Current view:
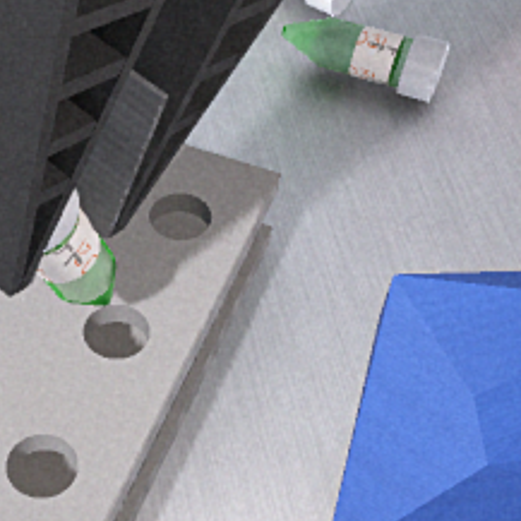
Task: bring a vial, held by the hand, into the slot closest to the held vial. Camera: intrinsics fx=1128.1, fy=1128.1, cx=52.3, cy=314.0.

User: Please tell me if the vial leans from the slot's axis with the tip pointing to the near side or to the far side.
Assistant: Far side
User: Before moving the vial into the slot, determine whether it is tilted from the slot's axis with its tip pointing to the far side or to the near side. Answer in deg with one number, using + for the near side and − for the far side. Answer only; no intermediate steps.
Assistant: -10
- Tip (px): (104, 298)
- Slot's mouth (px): (116, 331)
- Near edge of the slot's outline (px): (117, 359)
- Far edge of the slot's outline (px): (116, 304)
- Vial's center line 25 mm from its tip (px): (53, 235)
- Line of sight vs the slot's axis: 36 deg
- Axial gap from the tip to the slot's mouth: 10.2 mm
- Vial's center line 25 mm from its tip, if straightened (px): (102, 208)
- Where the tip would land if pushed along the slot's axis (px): (105, 330)
